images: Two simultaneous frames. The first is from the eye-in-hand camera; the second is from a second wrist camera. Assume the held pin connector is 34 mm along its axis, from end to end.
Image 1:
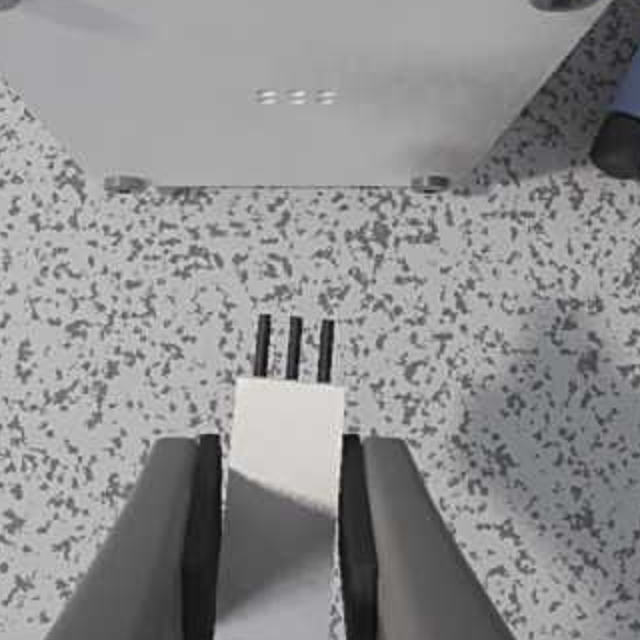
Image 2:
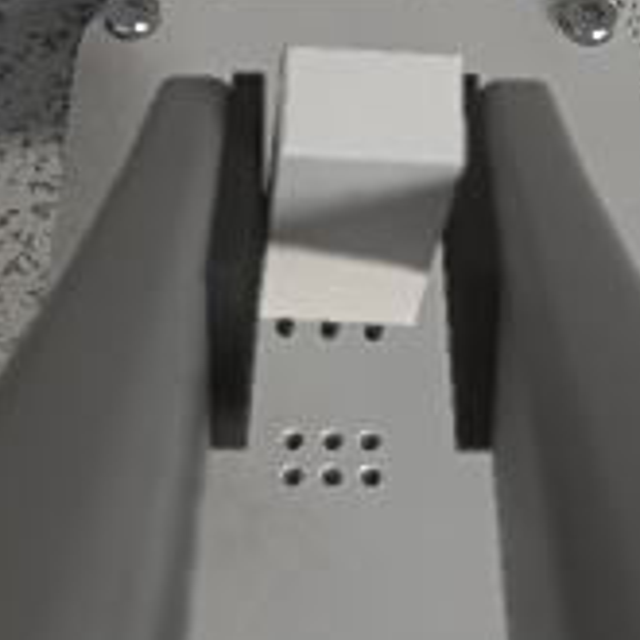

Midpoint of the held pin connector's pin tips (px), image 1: [296, 320]
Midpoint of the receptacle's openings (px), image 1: [295, 97]
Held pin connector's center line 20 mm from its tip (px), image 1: [280, 508]
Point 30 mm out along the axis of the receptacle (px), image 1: [296, 358]
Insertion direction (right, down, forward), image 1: [0.00, -0.97, 0.24]
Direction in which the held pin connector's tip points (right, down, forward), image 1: [0.09, -0.93, 0.36]
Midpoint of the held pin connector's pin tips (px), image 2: [329, 310]
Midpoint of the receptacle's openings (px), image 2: [331, 457]
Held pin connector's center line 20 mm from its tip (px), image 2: [352, 197]
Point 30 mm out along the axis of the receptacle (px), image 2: [329, 283]
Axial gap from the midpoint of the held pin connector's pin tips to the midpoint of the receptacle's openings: 25.9 mm
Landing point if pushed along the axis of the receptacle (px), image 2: [330, 457]
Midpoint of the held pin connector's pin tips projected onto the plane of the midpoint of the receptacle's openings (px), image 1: [295, 97]

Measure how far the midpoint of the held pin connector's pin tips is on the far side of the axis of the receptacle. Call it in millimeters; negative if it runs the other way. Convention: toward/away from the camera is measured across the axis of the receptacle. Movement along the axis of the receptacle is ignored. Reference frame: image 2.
0.0

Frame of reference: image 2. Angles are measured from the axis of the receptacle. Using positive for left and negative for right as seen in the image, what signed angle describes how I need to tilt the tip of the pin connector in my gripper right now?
-4.9°

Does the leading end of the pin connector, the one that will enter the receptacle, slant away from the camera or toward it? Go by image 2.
away
